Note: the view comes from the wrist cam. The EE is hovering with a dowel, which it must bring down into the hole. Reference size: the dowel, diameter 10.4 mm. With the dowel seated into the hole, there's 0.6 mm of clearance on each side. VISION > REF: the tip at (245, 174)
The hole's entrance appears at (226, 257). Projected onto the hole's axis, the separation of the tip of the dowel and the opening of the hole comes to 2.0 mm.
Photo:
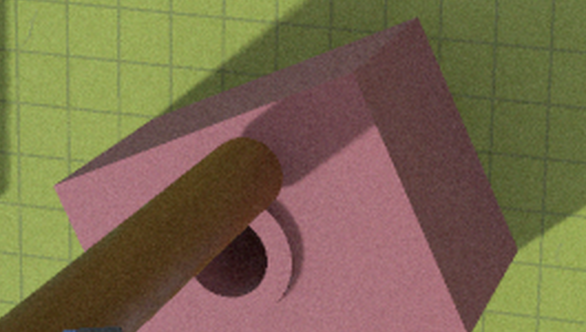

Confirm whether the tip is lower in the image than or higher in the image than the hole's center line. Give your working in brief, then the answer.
Tip at (245, 174), hole at (226, 257)
Gap along the axis ≈ 2.0 mm
Pushed straight in, it lands at (251, 169)
Its miss has a component of 89.7 px up in the image
Scale that way ≈ 7.02 px/mm
Offset = 89.7 / 7.02 = 12.8 mm
Answer: higher

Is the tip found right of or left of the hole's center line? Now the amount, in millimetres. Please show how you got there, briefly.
Tip at (245, 174), hole at (226, 257)
Gap along the axis ≈ 2.0 mm
Pushed straight in, it lands at (251, 169)
Its miss has a component of 28.5 px right
Scale that way ≈ 7.04 px/mm
Offset = 28.5 / 7.04 = 4.0 mm
Answer: right, 4.0 mm

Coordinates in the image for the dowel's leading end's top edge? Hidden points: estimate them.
(244, 137)

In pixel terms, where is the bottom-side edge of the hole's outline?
(228, 297)

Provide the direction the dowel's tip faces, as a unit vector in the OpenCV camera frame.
[0.16, -0.20, 0.97]

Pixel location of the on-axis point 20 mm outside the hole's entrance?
(165, 316)

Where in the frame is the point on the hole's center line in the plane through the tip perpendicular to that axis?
(221, 262)
